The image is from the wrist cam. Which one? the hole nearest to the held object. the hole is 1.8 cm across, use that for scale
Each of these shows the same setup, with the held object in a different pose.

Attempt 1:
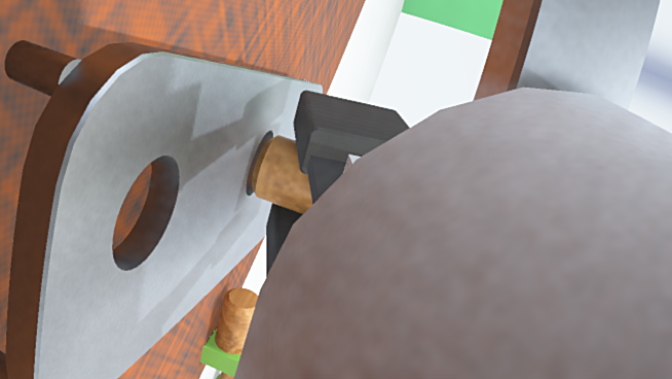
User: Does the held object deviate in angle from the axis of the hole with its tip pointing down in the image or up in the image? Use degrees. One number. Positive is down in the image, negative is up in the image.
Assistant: 0
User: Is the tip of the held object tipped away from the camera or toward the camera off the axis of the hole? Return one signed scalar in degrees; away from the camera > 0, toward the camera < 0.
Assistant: 0

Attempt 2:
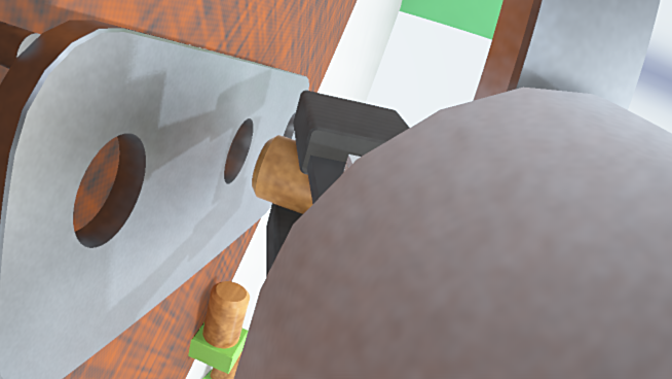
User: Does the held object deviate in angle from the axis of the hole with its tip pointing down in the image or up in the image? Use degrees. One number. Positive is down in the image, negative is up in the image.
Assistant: 0
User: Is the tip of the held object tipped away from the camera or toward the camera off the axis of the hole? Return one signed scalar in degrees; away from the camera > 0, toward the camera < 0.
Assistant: 0

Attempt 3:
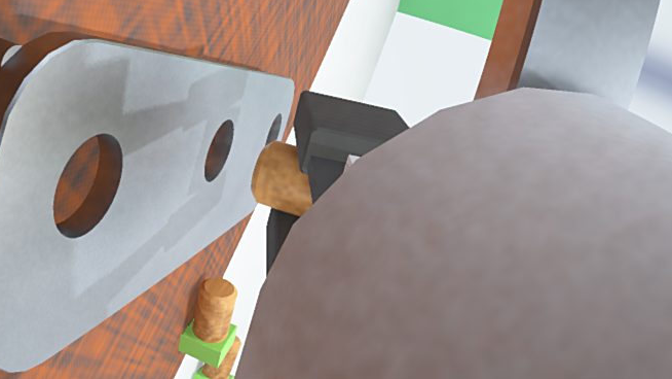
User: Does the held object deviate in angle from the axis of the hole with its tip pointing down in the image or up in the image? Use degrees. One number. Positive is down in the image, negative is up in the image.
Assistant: 3
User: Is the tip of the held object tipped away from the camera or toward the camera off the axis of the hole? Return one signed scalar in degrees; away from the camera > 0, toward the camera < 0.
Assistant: 1

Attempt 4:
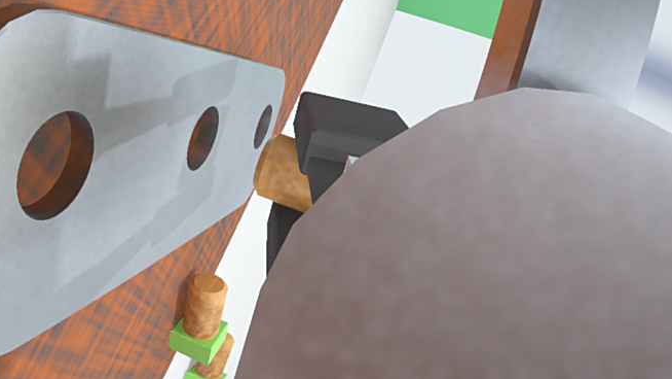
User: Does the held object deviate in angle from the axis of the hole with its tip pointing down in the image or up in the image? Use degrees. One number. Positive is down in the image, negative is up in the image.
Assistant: -1
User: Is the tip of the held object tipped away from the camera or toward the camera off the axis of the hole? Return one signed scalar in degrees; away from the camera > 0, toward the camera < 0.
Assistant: -2

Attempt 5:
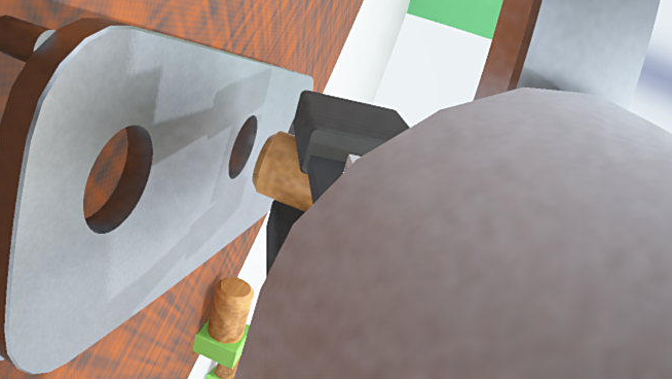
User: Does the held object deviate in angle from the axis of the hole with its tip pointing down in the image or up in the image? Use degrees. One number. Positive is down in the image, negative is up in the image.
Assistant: -2
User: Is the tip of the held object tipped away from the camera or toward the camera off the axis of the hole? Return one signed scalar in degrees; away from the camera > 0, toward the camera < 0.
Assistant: -2

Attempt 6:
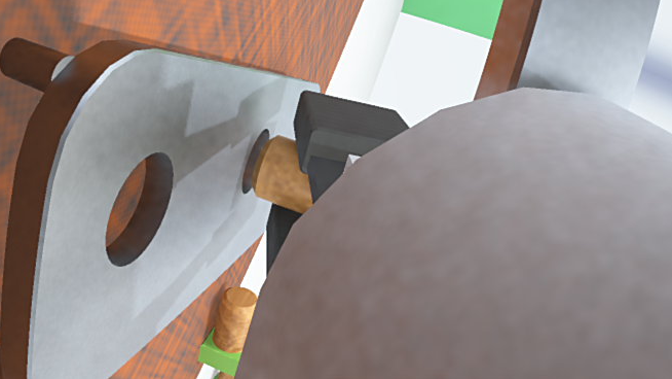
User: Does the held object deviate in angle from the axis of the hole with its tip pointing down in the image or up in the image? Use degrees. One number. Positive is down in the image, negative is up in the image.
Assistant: 0
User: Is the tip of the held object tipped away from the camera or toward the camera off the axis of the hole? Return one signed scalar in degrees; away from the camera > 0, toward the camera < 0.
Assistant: 0

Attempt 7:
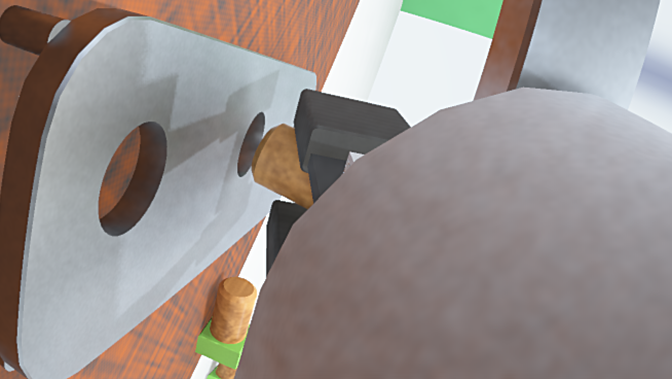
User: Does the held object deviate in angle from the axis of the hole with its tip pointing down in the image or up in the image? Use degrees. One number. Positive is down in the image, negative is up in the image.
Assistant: -7
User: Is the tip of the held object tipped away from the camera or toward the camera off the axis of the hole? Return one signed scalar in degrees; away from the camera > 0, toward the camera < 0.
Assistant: 3

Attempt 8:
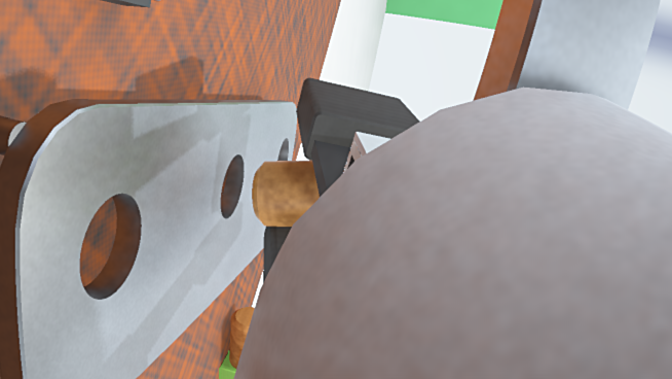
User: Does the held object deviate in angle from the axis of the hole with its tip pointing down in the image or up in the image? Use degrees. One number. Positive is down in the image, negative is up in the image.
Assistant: 11
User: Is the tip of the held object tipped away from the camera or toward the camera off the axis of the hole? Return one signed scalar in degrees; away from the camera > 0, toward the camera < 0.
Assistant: 3
